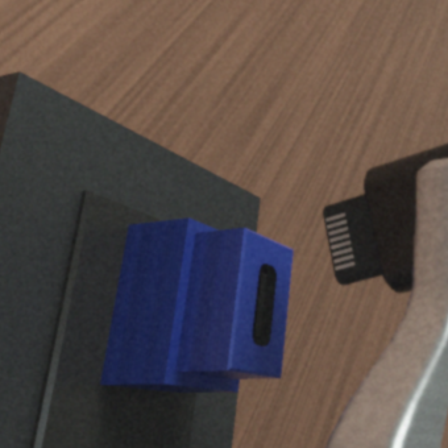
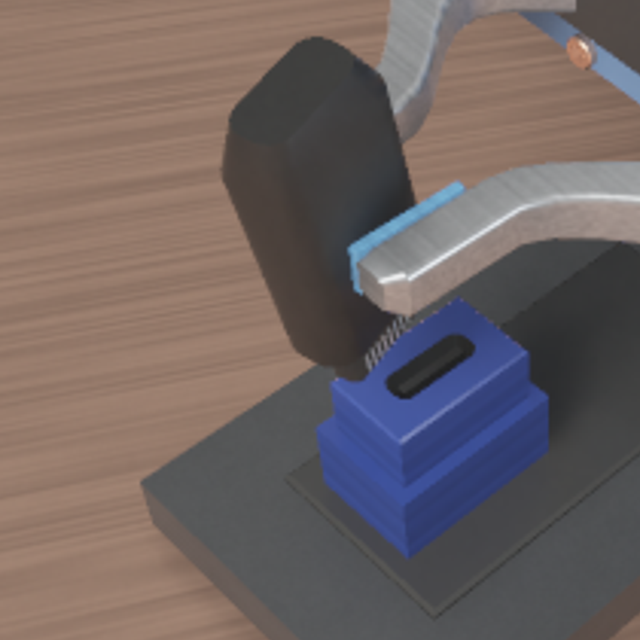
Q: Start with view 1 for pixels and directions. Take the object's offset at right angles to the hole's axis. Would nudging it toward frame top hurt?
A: Yes

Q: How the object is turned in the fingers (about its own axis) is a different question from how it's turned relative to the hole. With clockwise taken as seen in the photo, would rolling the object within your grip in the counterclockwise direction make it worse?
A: Yes

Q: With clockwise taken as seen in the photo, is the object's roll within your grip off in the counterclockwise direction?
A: Yes

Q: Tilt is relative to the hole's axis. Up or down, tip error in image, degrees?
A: Down 10°

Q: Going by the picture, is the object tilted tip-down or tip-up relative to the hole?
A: tip-down

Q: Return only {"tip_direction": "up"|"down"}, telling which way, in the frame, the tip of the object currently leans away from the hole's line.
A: {"tip_direction": "down"}

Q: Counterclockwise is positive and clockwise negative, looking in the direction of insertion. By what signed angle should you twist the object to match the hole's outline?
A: -13°

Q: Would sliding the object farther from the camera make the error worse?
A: Yes

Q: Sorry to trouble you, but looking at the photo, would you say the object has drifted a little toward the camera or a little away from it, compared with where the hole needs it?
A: away
